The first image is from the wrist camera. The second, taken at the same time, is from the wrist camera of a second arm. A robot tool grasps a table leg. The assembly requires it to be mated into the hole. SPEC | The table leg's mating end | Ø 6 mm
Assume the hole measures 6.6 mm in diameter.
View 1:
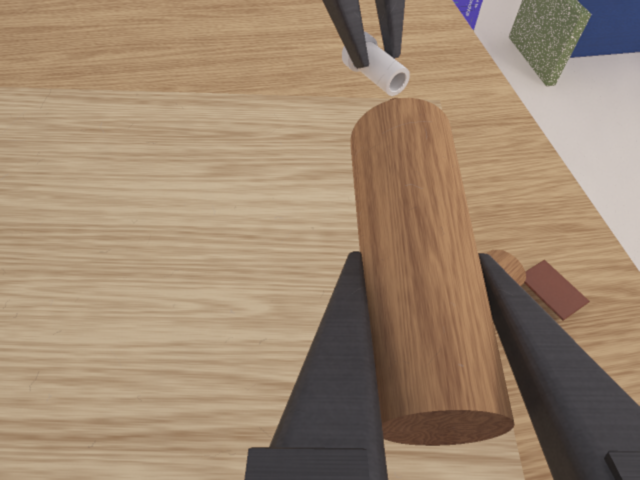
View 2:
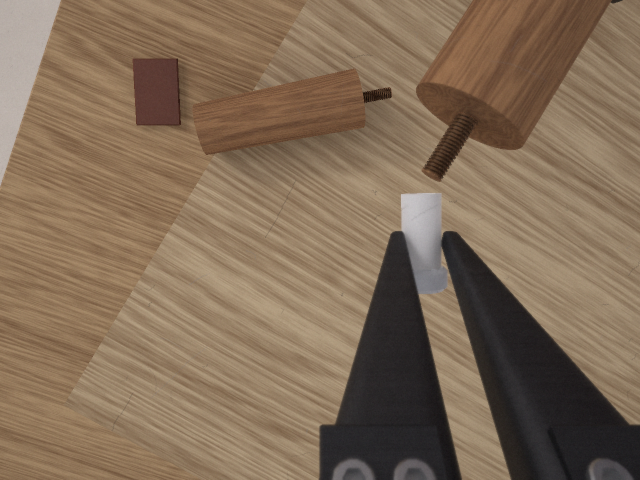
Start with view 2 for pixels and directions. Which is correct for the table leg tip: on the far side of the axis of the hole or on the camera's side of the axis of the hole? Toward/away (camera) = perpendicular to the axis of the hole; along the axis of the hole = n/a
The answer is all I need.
far side
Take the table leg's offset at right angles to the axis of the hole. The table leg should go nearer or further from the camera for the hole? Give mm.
Nearer, 5.5 mm.
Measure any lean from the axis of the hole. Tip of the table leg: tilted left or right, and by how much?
Left by 31.9°
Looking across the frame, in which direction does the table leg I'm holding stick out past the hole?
To the right.
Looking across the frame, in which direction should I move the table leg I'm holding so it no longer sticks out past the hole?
To the left.
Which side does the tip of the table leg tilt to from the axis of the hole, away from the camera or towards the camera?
towards
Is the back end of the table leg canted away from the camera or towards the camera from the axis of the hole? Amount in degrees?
away, 10.4°
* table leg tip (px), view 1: (394, 104)
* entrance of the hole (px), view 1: (397, 82)
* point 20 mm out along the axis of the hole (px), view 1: (439, 115)
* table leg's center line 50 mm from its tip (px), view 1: (412, 224)
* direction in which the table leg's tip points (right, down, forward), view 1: [0.01, -0.80, 0.60]
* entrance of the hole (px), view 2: (421, 193)
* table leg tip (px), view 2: (430, 176)
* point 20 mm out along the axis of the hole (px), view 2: (420, 110)
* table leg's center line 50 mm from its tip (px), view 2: (540, 2)
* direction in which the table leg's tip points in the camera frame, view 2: [-0.52, 0.85, 0.08]
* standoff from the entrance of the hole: 4.2 mm
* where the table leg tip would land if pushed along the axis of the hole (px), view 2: (430, 192)
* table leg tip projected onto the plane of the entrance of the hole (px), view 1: (386, 98)
